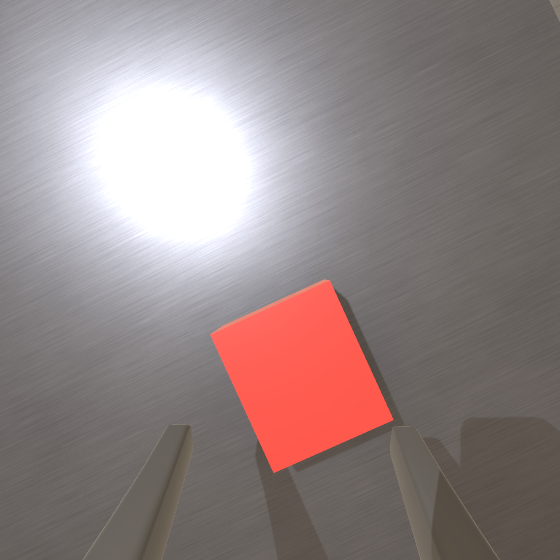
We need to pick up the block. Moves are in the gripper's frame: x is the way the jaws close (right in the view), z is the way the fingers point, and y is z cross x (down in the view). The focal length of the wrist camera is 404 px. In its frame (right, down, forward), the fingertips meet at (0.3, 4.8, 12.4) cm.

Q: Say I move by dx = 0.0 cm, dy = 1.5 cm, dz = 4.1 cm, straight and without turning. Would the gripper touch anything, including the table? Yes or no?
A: Yes

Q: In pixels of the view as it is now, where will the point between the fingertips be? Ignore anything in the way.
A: (290, 395)

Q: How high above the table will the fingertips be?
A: 2.0 cm
